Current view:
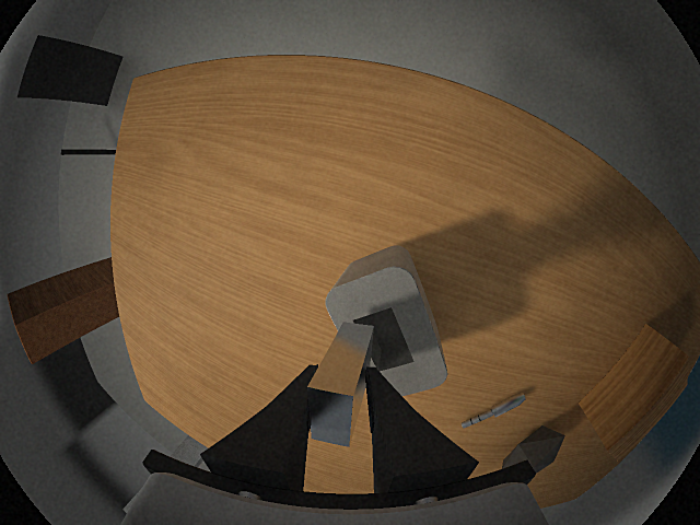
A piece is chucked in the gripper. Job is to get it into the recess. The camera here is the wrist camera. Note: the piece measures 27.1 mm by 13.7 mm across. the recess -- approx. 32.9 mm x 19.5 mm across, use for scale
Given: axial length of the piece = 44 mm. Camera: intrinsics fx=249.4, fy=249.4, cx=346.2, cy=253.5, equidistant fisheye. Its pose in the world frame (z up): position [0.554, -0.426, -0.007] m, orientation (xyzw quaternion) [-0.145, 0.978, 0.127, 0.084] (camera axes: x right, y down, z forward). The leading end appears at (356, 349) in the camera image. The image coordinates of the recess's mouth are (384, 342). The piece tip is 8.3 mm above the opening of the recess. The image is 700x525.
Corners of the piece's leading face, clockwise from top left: (343, 321), (373, 325), (369, 373), (341, 369)
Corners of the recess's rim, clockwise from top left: (352, 320), (391, 307), (414, 361), (378, 371)
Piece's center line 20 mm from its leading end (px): (347, 376)
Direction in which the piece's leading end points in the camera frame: [0.22, -0.20, 0.95]
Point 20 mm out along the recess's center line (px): (381, 367)
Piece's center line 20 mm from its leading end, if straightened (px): (348, 377)
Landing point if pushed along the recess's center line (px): (359, 339)

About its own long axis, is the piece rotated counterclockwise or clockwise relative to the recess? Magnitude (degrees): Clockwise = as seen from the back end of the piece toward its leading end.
27° clockwise

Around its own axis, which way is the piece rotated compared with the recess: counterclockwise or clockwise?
Clockwise

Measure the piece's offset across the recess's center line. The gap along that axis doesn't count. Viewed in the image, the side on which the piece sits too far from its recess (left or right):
Left

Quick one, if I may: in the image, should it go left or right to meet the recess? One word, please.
right

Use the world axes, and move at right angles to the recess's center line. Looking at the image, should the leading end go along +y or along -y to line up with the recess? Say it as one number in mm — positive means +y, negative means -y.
-3.1

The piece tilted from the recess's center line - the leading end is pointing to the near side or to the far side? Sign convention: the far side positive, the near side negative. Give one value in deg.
1

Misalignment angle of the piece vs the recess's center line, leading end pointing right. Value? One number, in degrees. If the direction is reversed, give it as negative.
1

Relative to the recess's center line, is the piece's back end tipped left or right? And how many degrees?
1° left

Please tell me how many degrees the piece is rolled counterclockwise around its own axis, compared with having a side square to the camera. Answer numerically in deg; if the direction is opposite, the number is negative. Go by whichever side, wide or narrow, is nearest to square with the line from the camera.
13

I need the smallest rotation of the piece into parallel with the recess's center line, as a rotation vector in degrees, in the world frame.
[-1, -2, 0]

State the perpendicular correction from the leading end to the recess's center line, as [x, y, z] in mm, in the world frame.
[-11.8, -3.1, 0.0]
